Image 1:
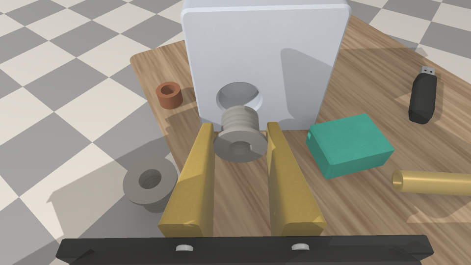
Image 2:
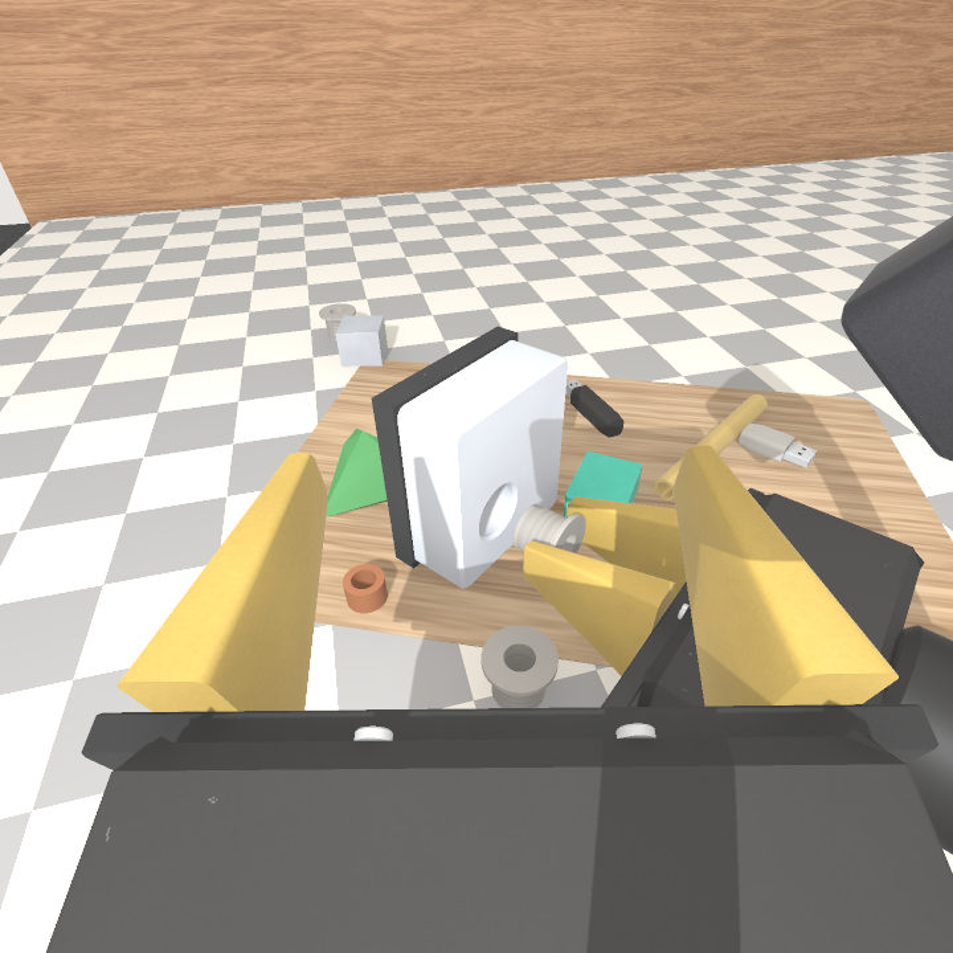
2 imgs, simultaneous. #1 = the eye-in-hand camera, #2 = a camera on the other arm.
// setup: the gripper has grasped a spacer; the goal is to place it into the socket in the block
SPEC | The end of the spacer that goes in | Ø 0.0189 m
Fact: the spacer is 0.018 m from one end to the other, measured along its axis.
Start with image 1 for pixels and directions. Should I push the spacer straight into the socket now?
Yes. It's lined up and straight, so push it straight in.
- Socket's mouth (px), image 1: (239,100)
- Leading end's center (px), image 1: (239,118)
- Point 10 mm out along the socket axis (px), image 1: (239,113)
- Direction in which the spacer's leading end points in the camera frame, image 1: [0.00, -0.78, 0.63]
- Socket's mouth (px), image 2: (498,512)
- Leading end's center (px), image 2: (527,526)
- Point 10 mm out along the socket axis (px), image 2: (519,522)
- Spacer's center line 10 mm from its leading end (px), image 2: (548,537)
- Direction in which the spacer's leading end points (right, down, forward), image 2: [-0.79, -0.38, 0.48]
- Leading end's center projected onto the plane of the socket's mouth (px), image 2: (499,511)
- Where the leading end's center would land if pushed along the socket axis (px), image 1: (239,99)

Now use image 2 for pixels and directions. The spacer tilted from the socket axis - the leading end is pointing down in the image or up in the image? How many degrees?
0°
